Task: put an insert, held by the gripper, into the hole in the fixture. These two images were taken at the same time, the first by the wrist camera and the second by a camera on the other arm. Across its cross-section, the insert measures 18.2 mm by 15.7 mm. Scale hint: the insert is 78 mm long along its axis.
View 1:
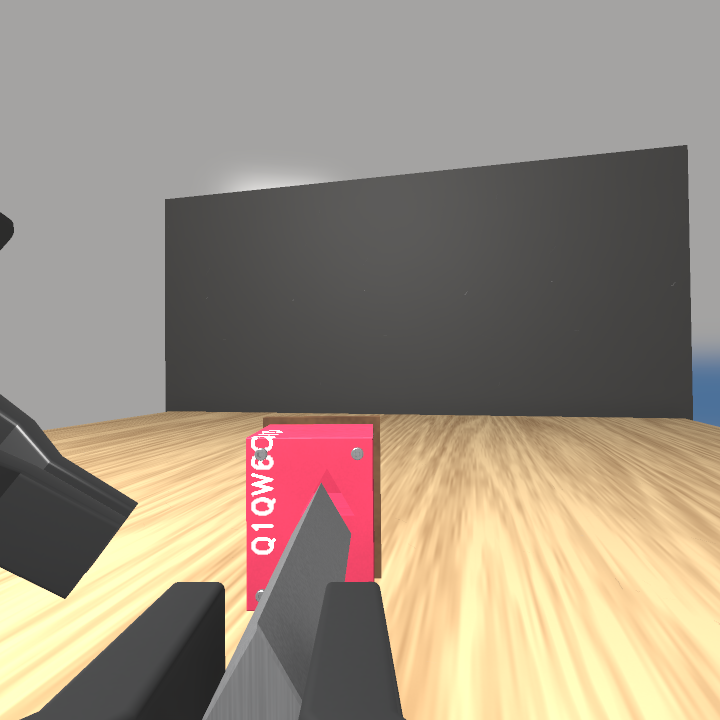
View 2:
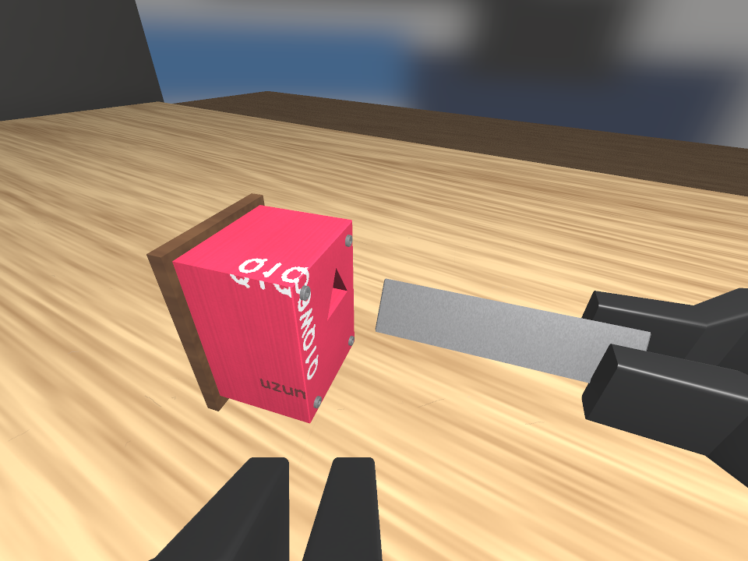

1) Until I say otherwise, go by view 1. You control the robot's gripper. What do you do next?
It's lined up and straight, so guide it straight in.
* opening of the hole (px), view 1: (327, 499)
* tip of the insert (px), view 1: (321, 516)
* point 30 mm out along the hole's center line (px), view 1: (316, 530)
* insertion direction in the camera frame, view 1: [0.02, 0.02, 1.00]
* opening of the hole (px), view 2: (337, 293)
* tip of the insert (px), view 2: (383, 303)
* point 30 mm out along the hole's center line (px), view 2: (419, 310)
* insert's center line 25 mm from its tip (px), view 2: (455, 319)
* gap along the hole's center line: 17.1 mm
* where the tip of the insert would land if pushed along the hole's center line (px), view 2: (337, 293)
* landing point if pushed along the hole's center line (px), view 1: (327, 500)
